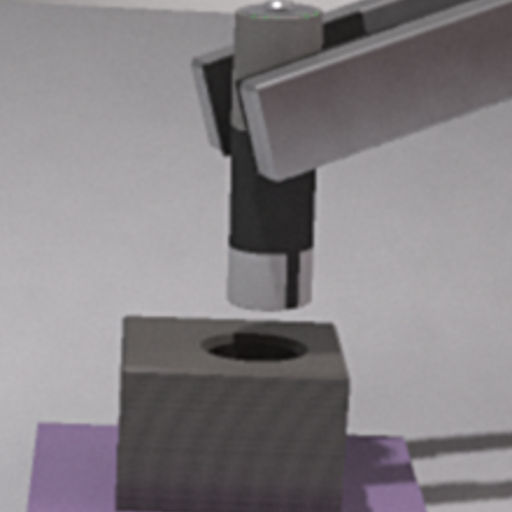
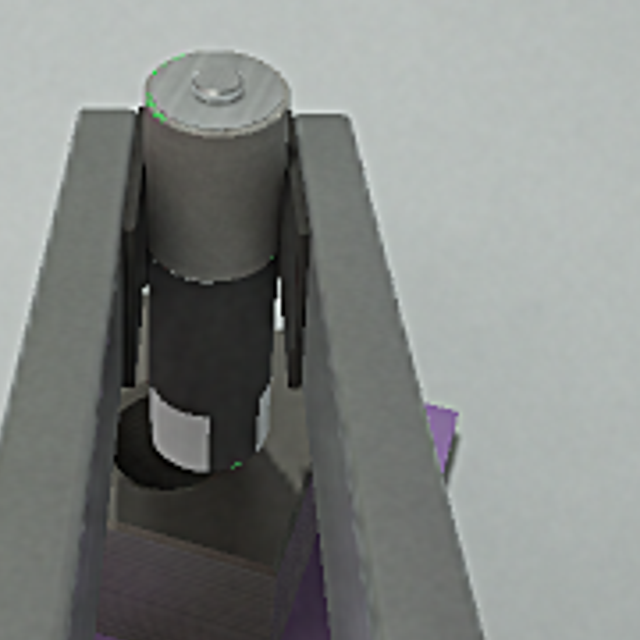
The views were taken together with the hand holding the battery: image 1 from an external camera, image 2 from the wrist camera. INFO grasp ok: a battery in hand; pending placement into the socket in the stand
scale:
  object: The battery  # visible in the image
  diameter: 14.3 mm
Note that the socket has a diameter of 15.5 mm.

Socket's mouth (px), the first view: (254, 347)
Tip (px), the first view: (269, 301)
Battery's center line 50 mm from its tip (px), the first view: (278, 9)
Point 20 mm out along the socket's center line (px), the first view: (261, 232)
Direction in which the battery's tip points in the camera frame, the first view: [0.03, 0.94, 0.33]
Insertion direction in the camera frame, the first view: [0.00, 0.95, 0.32]
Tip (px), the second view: (208, 426)
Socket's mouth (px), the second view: (169, 432)
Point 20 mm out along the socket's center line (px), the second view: (170, 324)
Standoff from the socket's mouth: 7 mm
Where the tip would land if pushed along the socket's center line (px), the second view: (207, 459)
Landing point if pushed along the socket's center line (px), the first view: (266, 338)
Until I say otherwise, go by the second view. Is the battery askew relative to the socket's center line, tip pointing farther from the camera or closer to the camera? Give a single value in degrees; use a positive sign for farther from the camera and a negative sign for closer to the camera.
-2
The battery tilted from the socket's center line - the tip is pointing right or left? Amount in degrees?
0°
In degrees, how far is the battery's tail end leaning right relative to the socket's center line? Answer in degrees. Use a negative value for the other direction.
0
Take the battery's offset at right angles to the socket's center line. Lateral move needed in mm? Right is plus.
-5 mm
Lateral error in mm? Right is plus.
5 mm
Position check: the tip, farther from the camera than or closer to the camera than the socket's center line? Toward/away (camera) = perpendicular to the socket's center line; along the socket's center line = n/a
Closer
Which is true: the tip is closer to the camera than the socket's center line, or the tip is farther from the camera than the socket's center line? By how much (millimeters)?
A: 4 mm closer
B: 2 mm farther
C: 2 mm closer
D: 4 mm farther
A
